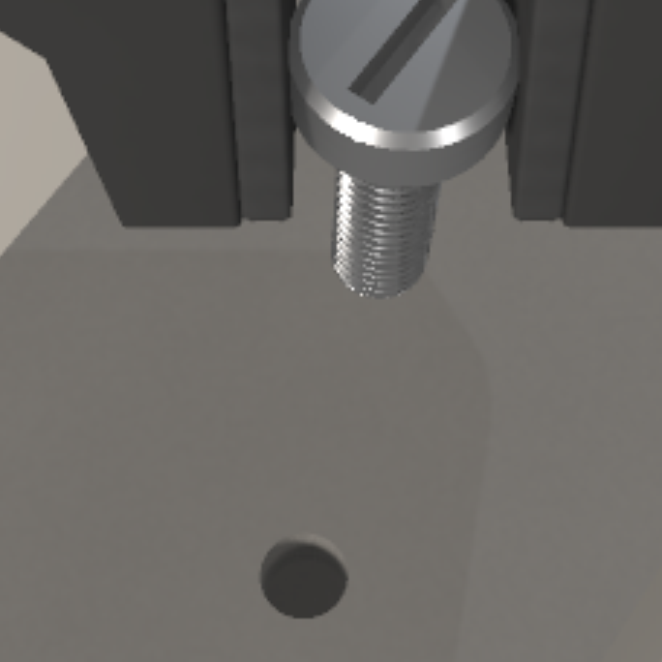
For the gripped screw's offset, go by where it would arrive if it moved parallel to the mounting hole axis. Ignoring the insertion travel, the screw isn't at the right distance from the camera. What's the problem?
It's too far from the camera.
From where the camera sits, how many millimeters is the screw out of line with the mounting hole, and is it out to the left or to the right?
5.0 mm, to the right
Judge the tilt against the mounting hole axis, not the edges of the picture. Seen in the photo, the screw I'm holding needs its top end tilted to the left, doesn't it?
Yes
